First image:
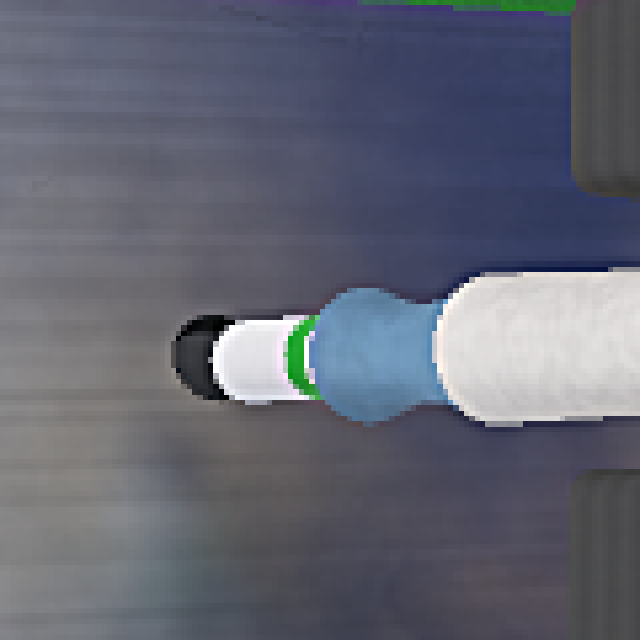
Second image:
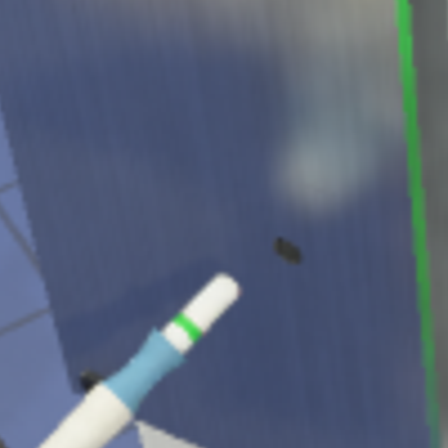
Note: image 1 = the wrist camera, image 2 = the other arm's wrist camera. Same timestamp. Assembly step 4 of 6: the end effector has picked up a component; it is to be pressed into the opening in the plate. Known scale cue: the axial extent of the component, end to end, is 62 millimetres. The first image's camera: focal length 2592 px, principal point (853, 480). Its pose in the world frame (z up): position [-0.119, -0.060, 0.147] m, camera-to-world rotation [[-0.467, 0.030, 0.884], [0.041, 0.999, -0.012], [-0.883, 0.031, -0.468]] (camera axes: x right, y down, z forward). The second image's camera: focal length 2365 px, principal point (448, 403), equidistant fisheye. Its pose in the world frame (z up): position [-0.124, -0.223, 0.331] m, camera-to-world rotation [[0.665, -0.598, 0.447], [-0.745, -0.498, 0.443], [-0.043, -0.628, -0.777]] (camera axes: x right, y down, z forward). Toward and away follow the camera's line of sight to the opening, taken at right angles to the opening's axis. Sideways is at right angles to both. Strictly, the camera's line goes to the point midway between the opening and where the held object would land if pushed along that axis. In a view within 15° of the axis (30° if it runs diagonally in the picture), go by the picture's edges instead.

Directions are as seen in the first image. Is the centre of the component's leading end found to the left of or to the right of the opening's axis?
left

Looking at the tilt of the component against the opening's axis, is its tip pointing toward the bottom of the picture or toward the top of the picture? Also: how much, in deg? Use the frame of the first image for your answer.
12° up

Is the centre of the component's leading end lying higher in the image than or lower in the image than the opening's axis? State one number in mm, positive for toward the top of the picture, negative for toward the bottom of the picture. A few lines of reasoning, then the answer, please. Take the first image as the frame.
Tip at (239, 361), opening at (218, 357)
Gap along the axis ≈ 8.6 mm
Pushed straight in, it lands at (195, 412)
Its miss has a component of 58.1 px toward the bottom of the picture
Scale that way ≈ 19.93 px/mm
Offset = 58.1 / 19.93 = 2.9 mm
Answer: -2.9

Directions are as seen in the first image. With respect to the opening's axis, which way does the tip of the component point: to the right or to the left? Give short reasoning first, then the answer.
Tip at (239, 361)
20 mm back along its center line: (492, 349)
If it were straight, that would be at (367, 214)
The difference has a component of 141.9 px to the right
At about 25.28 px/mm, that's 141.9 / 25.28 = 5.6 mm
Its rear end leans asin(5.6 / 20) = 16° that way, so its tip points to the left
Answer: left

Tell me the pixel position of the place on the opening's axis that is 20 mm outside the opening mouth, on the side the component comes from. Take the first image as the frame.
(332, 220)

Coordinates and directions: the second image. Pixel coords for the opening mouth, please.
(287, 251)

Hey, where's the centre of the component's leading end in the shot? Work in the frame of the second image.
(231, 282)

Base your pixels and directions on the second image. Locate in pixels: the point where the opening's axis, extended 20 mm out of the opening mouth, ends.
(200, 361)

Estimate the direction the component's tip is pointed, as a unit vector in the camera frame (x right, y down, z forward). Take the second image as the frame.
[0.67, -0.71, 0.22]

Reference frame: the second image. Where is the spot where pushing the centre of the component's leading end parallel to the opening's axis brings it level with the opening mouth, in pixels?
(268, 237)
